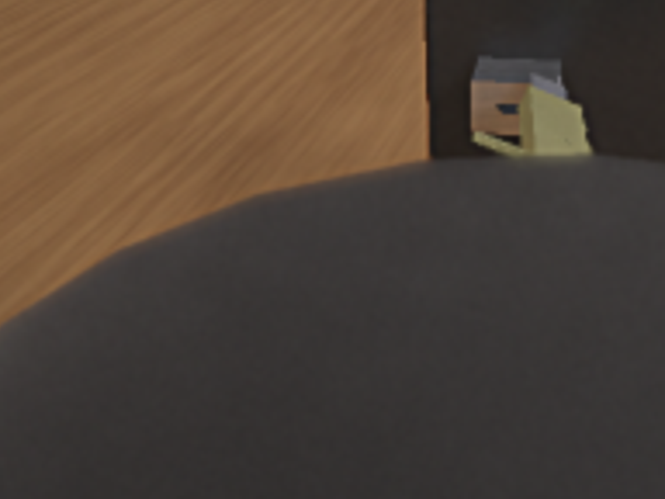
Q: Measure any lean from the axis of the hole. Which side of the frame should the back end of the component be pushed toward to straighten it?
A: Left
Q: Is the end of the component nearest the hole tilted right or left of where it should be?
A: left
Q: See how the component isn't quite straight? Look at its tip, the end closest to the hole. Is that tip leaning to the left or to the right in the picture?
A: Left
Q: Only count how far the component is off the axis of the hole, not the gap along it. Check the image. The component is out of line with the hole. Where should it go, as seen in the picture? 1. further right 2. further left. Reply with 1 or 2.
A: 2
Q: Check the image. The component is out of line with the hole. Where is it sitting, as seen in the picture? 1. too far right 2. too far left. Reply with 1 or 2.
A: 1
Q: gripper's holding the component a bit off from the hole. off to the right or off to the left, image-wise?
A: to the right
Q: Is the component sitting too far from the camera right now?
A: No
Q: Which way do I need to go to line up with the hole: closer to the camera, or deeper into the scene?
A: Deeper into the scene.
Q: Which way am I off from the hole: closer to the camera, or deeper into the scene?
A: Closer to the camera.
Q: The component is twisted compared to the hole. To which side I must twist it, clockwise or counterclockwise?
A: Counterclockwise
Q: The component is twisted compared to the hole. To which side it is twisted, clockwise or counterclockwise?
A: Clockwise
